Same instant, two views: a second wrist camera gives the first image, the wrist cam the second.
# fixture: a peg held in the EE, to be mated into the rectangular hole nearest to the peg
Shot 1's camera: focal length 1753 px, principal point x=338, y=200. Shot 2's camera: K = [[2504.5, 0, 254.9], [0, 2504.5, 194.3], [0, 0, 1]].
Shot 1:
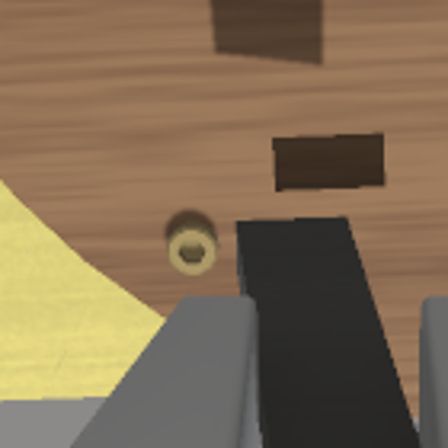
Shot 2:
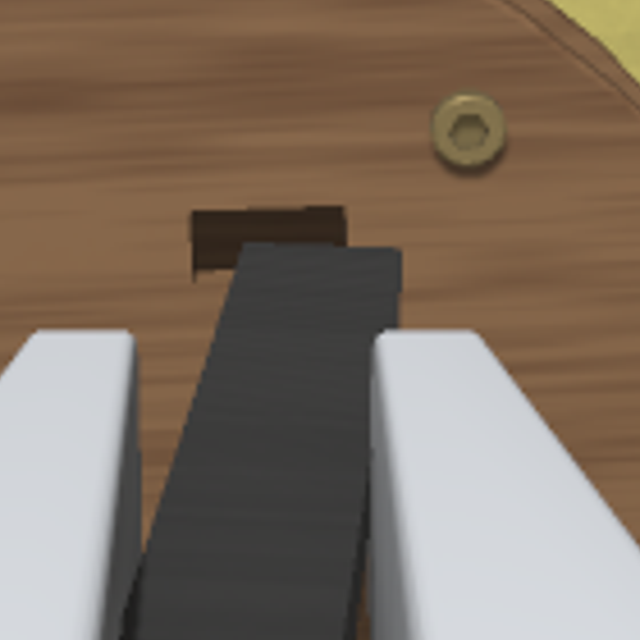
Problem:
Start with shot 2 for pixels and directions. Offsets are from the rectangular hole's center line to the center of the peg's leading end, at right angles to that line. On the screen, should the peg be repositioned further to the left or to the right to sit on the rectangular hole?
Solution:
It should be repositioned further to the left.
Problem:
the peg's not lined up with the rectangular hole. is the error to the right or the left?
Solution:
to the right
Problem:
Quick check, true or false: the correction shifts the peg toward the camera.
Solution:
False
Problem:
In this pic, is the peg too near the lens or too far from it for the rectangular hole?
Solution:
Too near
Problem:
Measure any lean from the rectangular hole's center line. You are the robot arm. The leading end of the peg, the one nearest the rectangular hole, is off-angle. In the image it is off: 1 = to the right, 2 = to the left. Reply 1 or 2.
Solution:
1
